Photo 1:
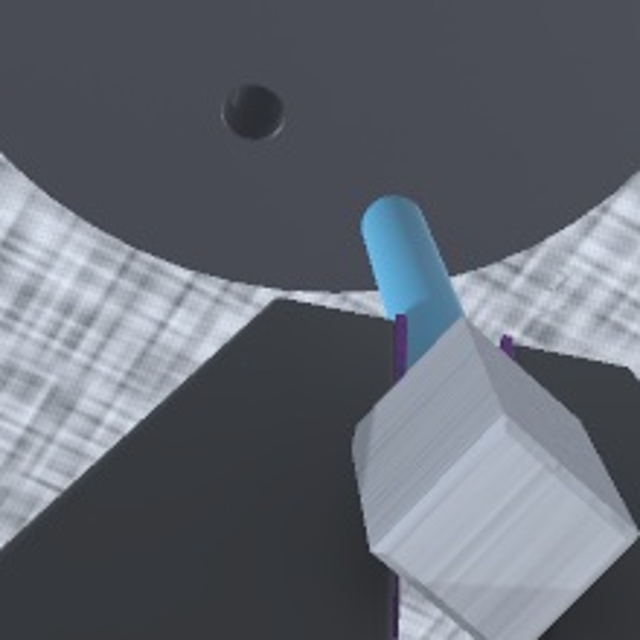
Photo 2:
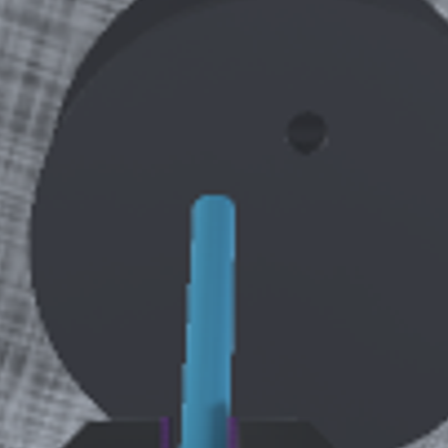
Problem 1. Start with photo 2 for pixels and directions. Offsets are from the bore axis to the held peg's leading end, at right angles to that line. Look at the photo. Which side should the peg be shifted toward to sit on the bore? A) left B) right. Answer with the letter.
B

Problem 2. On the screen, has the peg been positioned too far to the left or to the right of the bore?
It has been positioned too far to the left.

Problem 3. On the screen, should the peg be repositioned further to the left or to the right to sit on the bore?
It should be repositioned further to the right.

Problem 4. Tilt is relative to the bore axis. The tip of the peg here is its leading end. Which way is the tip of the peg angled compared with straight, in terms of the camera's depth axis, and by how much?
Toward the camera, 18.9°

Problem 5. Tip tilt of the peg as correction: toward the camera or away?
As correction, the tip should be tilted 18.9° away from the camera.

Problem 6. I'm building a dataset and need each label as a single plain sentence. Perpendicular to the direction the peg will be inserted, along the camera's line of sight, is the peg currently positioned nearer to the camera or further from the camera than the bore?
It is positioned further from the camera.

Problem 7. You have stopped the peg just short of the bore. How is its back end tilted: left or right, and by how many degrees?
Left, 4.7°

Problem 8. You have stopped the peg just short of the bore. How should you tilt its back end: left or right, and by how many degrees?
Right, 4.7°
